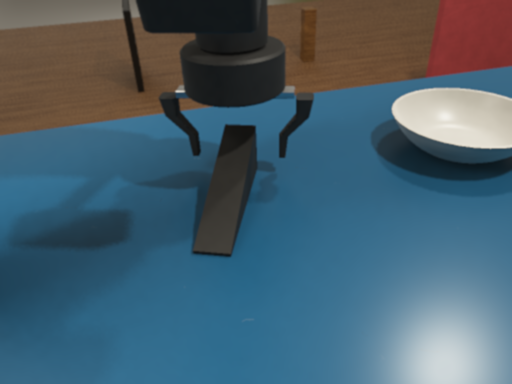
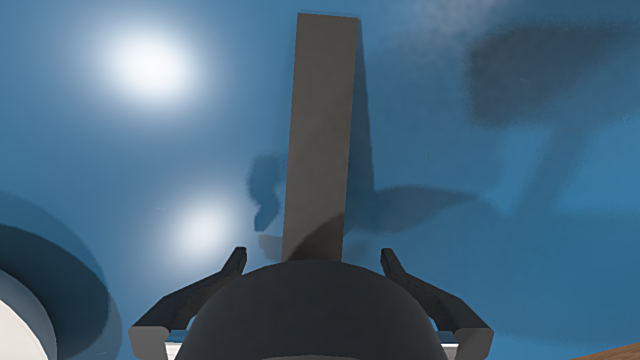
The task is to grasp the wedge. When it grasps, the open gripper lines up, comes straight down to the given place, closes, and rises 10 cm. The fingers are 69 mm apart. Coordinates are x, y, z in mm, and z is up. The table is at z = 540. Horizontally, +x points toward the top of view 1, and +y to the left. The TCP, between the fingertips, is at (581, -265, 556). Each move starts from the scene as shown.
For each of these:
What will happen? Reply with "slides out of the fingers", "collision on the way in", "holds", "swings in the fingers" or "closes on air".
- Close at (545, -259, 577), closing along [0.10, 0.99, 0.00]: closes on air
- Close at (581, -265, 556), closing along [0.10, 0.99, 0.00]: holds
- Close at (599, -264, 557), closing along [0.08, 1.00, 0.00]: closes on air
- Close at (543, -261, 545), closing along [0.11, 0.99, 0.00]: holds
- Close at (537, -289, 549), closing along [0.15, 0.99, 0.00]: collision on the way in
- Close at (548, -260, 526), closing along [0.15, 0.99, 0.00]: collision on the way in
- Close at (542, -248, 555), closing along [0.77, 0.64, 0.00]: collision on the way in
